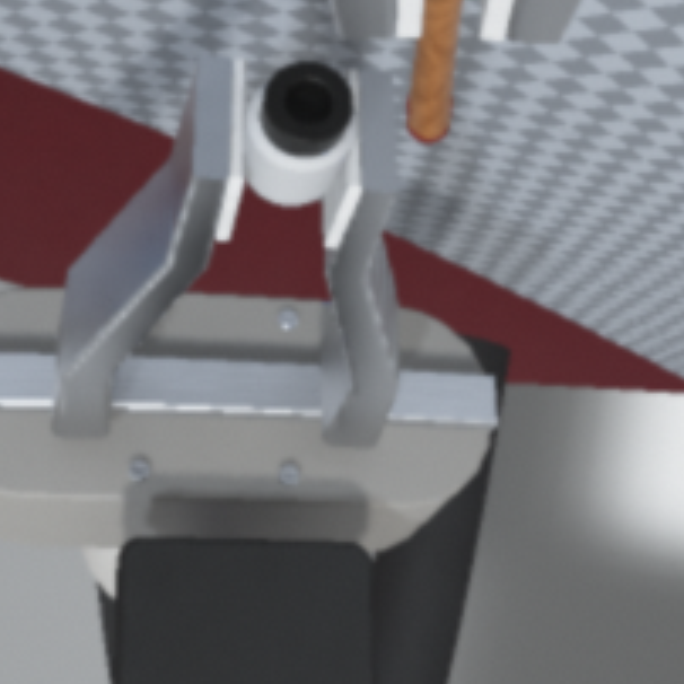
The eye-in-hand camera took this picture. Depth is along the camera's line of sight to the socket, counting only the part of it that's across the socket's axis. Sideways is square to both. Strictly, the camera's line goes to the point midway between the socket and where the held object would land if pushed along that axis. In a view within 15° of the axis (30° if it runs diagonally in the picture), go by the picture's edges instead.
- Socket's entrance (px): [309, 100]
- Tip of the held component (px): [427, 124]
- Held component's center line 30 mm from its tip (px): [438, 21]
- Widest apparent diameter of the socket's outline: 48 px
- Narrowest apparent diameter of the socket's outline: 43 px
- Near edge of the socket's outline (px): [299, 120]
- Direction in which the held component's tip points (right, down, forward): [0.00, -0.01, 1.00]
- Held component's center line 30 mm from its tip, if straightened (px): [489, 26]
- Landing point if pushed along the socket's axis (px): [423, 131]
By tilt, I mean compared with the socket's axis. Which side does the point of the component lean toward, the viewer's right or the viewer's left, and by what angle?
The viewer's right, 10°
